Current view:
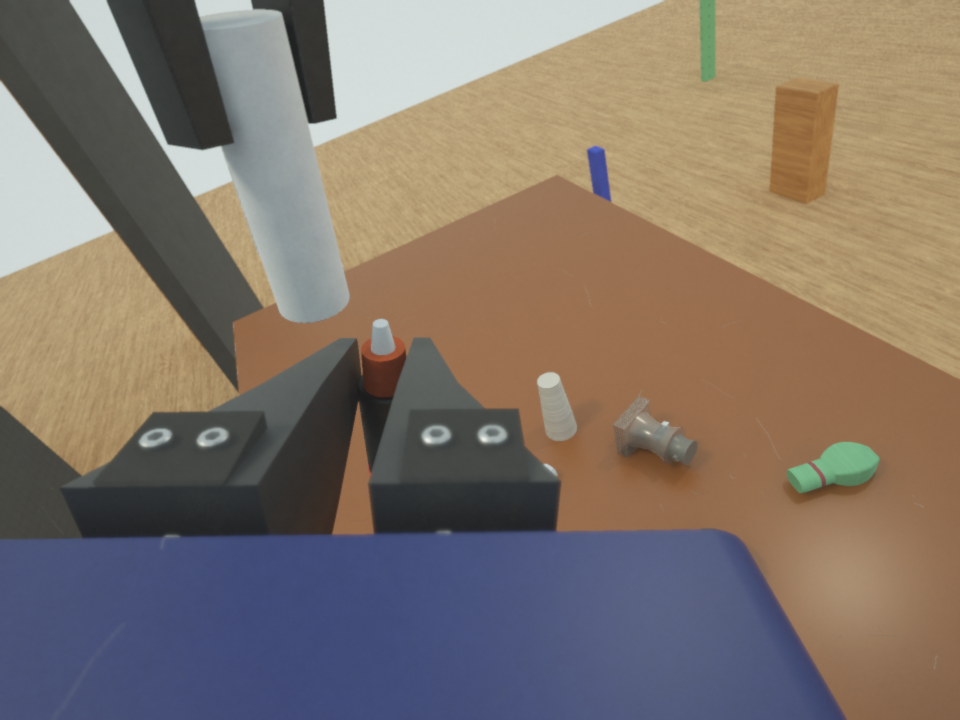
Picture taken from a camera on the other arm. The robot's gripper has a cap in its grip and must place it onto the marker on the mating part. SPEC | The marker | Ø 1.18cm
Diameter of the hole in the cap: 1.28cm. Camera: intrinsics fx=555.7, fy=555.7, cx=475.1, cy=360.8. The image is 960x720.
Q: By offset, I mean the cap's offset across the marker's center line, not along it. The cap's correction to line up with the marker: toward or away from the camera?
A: Toward
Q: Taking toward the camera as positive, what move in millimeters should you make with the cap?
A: 6 mm
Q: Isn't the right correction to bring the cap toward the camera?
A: Yes
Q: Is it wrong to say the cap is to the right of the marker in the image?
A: Yes
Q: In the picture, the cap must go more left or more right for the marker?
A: More right
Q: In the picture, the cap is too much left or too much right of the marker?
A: Too much left
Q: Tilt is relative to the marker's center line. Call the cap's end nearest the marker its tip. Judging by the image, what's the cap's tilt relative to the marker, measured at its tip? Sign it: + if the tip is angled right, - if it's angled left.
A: 5°
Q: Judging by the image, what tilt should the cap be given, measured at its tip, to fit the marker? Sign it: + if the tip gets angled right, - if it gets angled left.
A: -5°
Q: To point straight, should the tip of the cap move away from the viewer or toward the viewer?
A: toward
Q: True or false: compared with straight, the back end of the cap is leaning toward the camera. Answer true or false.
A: true
